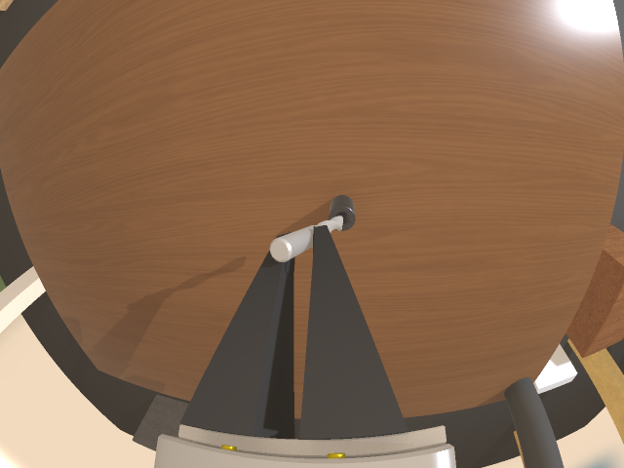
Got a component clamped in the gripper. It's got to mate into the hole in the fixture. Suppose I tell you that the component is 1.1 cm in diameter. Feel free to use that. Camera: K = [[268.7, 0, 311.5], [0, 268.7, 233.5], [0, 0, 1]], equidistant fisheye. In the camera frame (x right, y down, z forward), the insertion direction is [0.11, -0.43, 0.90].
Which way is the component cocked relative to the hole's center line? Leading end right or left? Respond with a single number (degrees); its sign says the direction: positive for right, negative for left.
+15
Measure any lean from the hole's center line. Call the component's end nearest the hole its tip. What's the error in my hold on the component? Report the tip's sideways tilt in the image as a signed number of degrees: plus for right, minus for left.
15°
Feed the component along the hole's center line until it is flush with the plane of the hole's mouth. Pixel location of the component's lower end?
(340, 211)
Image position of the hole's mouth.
(341, 218)
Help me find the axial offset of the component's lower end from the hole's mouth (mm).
23
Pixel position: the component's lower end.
(339, 222)
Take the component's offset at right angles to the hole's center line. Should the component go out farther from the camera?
Yes
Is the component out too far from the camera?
No
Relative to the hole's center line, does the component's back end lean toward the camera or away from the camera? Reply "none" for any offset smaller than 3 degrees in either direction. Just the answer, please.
toward
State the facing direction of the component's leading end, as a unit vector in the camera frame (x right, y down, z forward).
[0.37, -0.17, 0.91]
